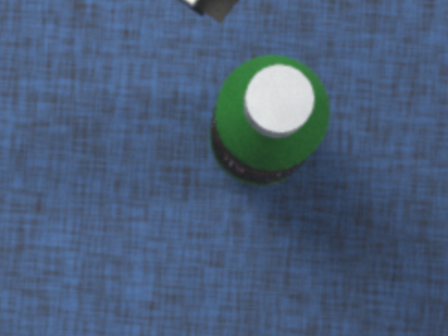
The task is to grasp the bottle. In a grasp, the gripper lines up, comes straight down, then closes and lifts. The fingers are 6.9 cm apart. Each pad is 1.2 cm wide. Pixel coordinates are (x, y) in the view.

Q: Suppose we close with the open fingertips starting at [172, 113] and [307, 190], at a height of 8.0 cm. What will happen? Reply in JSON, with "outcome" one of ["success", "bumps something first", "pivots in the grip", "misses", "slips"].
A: {"outcome": "slips"}
